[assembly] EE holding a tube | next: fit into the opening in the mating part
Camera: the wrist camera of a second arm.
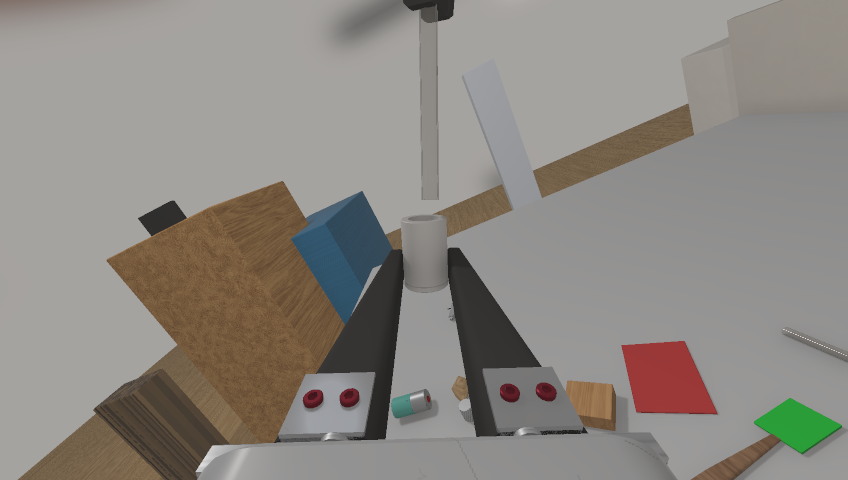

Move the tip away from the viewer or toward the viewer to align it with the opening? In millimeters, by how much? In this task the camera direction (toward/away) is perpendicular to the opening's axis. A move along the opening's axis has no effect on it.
Unclear from this view: probably between 11.0 mm toward and 1.0 mm away. A closer look or another angle would help.
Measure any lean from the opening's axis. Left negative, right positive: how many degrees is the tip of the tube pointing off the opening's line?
-2°
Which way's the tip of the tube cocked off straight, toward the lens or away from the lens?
Toward
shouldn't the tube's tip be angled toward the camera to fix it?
no
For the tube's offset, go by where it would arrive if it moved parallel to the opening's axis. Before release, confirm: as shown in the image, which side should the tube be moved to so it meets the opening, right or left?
Left
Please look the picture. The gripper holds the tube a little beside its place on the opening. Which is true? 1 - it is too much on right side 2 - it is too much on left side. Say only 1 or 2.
1
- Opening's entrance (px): (423, 218)
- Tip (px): (430, 199)
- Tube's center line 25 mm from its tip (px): (429, 147)
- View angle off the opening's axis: 80°
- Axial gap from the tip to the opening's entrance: 8.1 mm
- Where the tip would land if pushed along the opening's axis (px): (430, 216)
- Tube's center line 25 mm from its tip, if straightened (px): (428, 146)
